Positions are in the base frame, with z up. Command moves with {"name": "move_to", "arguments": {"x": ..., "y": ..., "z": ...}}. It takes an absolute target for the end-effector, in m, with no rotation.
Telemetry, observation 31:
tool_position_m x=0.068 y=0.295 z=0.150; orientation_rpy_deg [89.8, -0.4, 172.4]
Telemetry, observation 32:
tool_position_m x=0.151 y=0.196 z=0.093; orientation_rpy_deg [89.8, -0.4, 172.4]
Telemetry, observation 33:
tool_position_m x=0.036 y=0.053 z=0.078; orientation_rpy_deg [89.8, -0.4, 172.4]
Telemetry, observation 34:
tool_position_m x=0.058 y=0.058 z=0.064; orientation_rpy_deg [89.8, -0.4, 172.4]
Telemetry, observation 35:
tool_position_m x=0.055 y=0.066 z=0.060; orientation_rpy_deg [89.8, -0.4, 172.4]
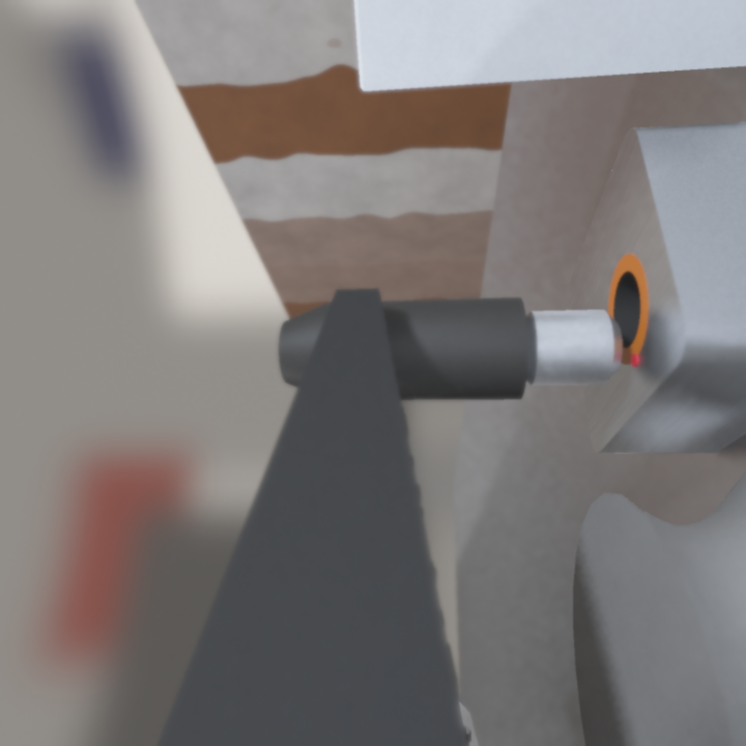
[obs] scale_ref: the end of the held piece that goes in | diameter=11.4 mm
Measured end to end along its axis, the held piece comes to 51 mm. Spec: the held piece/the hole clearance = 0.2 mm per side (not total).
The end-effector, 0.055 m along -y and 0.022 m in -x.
{"name": "move_to", "arguments": {"x": 0.033, "y": 0.011, "z": 0.060}}
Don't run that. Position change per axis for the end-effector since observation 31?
x=-0.013 y=-0.229 z=-0.090
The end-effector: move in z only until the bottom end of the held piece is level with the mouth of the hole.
{"name": "move_to", "arguments": {"x": 0.055, "y": 0.066, "z": 0.058}}
